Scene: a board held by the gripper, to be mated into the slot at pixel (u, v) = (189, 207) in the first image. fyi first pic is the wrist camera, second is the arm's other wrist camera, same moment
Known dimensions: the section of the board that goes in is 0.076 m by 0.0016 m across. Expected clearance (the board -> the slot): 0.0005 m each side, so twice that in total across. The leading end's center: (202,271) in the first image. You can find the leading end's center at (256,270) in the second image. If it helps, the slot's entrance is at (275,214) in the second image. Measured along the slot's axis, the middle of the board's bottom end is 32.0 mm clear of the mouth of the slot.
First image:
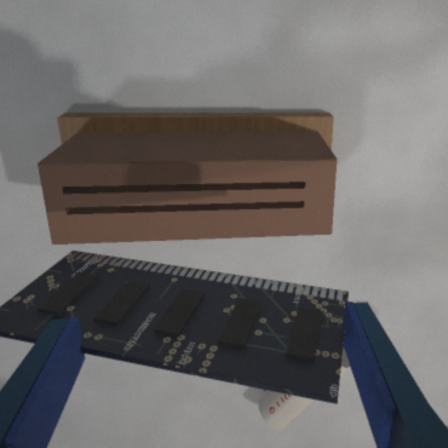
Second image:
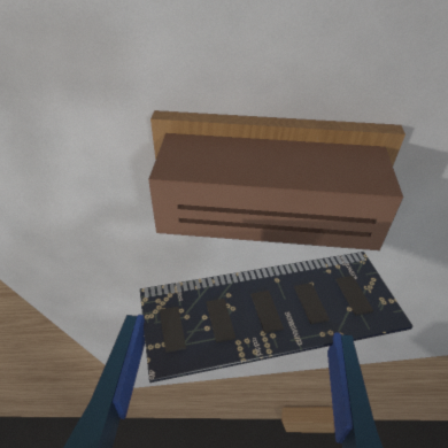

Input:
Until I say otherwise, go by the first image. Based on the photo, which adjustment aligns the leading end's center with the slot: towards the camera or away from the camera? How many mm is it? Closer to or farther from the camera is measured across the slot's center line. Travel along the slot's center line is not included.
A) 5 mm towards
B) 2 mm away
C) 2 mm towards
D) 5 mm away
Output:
C
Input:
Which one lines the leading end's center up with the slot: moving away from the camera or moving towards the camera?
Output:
Towards
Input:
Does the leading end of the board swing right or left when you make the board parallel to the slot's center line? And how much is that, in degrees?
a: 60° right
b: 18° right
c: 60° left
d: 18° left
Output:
d
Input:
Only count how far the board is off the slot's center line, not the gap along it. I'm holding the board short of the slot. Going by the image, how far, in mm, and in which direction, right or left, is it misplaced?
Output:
7 mm, right
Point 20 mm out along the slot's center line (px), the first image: (182,238)
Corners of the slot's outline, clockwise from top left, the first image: (67,207), (302,201), (302,207), (69,214)
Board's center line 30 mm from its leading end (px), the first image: (142,360)
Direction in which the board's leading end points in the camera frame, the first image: [0.20, -0.32, 0.93]
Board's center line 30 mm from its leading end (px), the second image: (287,351)
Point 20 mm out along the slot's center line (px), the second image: (275,251)
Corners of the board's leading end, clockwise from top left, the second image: (144,287), (359,251), (358,254), (145,290)
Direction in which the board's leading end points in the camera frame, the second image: [-0.22, -0.70, 0.68]
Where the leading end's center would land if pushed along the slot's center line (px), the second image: (259,206)
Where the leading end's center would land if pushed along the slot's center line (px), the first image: (209,215)
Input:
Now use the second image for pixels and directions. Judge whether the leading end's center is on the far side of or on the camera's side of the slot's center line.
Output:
Camera's side
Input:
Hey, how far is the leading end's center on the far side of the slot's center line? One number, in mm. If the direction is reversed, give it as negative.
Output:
-4
